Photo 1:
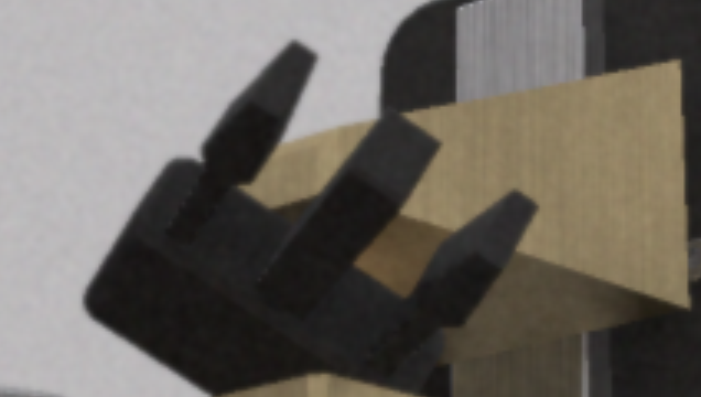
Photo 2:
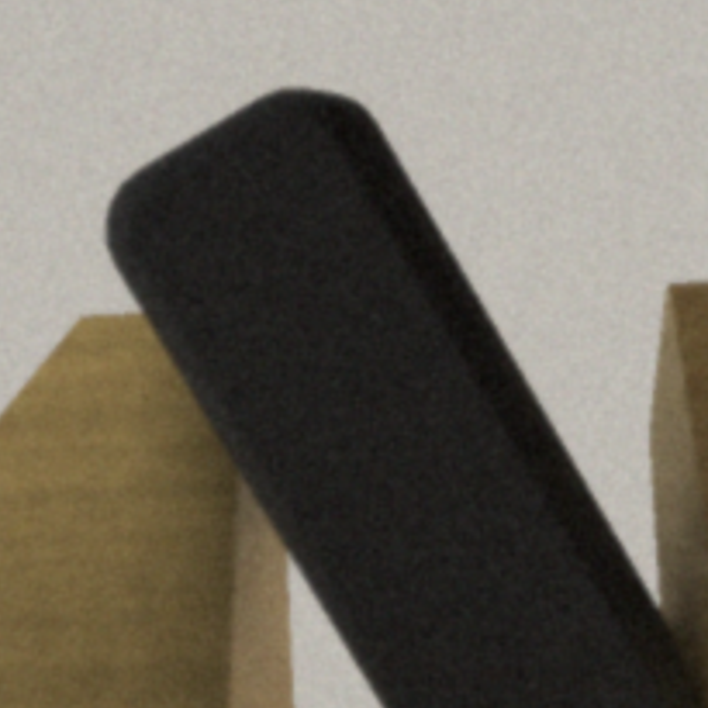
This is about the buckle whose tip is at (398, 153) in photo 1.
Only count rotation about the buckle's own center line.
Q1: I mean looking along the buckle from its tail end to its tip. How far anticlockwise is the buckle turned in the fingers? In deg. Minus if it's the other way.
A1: 27
